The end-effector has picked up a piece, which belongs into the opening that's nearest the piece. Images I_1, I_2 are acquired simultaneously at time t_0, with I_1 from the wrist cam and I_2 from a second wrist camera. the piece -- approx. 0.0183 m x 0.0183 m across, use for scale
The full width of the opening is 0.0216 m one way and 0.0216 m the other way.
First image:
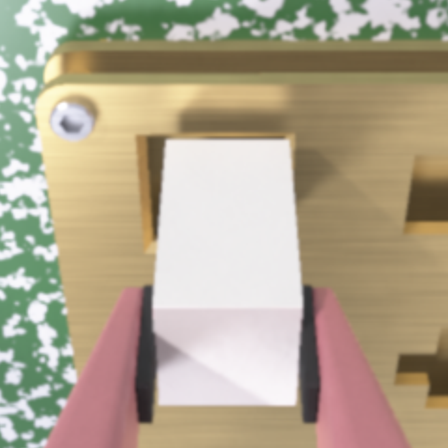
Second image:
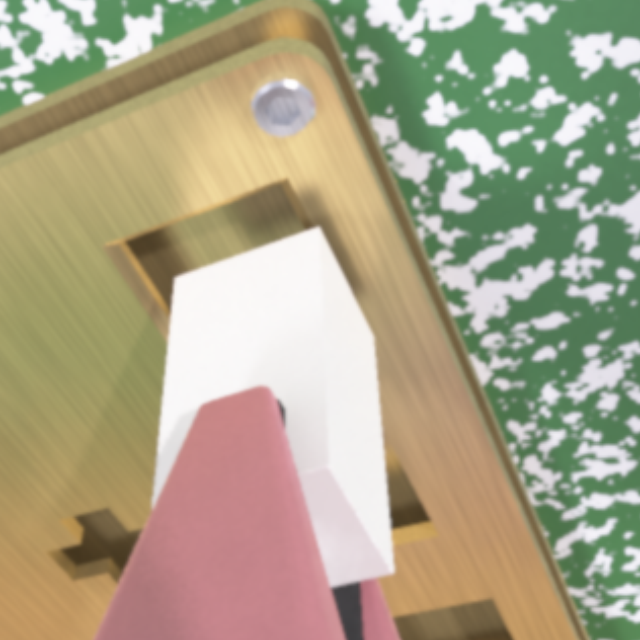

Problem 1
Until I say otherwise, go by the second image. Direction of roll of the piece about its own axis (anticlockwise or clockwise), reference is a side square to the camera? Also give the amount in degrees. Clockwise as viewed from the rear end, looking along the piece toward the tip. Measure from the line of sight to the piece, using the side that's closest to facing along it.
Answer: 23.0 degrees anticlockwise
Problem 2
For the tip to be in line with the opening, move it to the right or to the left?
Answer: left
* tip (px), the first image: [227, 188]
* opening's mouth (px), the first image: [215, 196]
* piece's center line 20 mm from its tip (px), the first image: [227, 275]
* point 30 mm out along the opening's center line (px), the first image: [214, 331]
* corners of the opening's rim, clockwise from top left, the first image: [145, 141], [285, 141], [280, 246], [152, 247]
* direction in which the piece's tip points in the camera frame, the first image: [0.00, -0.65, 0.76]
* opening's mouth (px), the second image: [234, 285]
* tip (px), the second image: [275, 306]
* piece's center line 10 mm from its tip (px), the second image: [275, 364]
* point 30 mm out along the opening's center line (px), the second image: [224, 470]
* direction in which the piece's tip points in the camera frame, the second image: [0.08, -0.73, 0.68]
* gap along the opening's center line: 4.2 mm
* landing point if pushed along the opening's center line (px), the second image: [276, 284]
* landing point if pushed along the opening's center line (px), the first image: [227, 172]
